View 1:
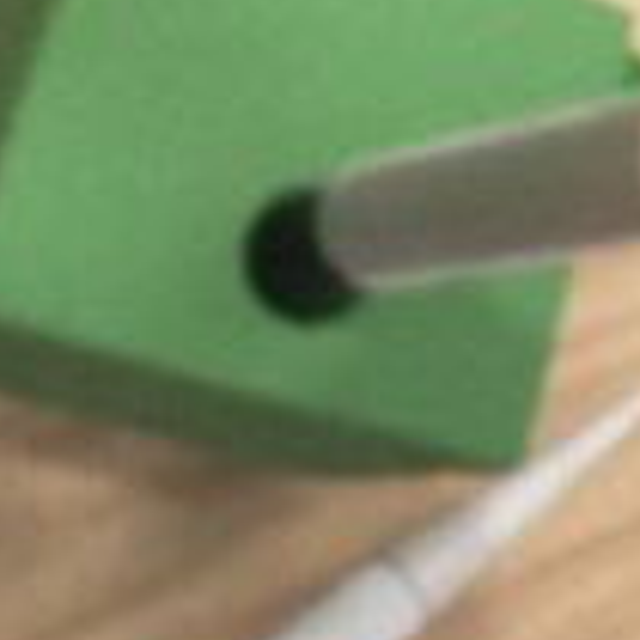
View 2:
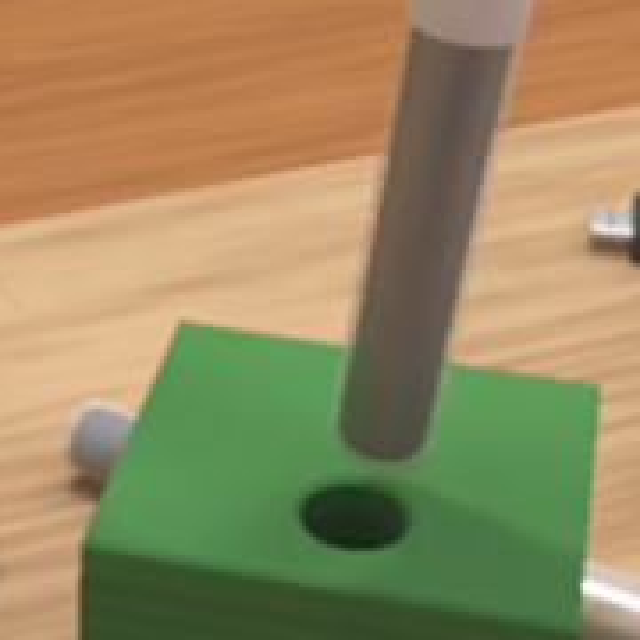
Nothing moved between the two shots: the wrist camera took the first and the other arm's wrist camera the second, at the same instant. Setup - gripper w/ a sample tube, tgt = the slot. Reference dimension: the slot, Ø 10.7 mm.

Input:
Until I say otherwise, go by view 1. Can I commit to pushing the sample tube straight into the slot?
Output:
No. Tilt the sample tube's back end 3.8 degrees toward the viewer, pivoting on its tip. Shift the sample tube 1.4 mm toward the bottom of the picture and 2.6 mm toward the viewer. Then slide it straight in.
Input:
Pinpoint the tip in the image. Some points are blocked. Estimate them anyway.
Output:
[372, 223]
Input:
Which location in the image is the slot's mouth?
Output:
[312, 257]
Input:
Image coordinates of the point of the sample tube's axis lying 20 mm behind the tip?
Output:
[507, 197]
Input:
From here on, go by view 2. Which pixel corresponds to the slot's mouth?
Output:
[354, 512]
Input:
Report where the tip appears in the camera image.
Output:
[379, 444]
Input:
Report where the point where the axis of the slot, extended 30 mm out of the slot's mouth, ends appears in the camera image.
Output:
[382, 247]
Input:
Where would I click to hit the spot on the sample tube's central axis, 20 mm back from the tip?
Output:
[415, 269]
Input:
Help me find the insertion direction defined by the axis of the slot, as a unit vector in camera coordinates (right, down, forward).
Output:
[-0.04, 0.84, 0.54]
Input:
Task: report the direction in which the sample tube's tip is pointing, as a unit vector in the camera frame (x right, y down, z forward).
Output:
[-0.12, 0.83, 0.54]
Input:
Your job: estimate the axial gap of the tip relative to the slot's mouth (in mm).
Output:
6.7 mm
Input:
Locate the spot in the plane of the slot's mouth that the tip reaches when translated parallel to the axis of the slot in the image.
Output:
[373, 499]
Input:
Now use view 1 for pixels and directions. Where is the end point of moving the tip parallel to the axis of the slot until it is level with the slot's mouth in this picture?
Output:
[338, 232]
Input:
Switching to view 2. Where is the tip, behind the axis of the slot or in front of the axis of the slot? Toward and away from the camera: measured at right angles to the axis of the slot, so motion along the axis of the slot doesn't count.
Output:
behind
